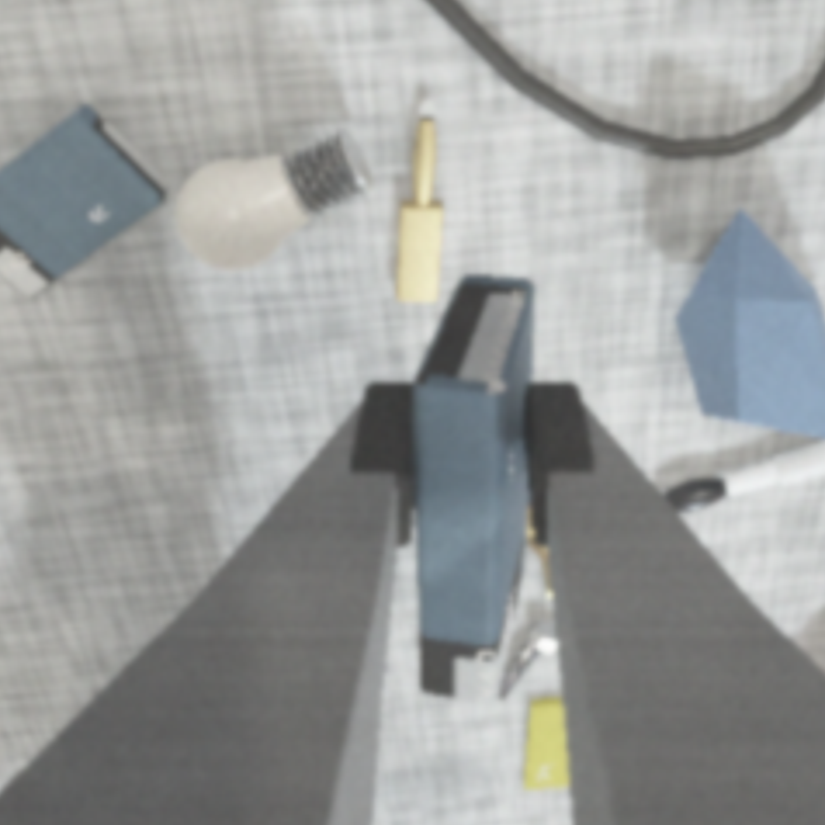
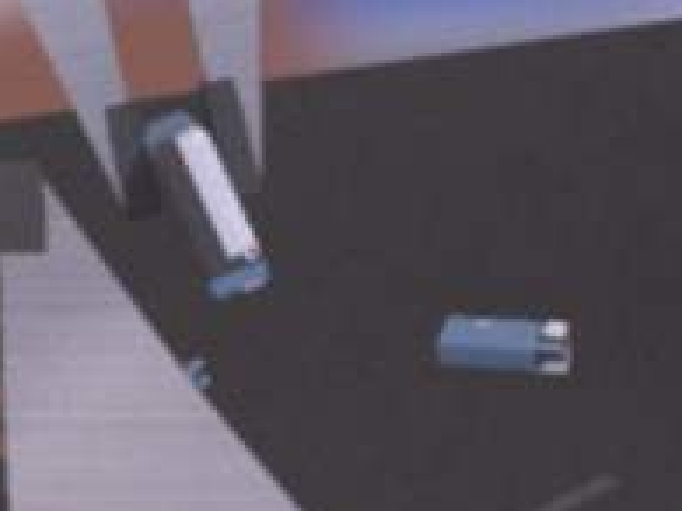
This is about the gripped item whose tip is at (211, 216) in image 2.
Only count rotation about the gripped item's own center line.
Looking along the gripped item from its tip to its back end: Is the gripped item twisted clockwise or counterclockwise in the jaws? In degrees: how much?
10° counterclockwise
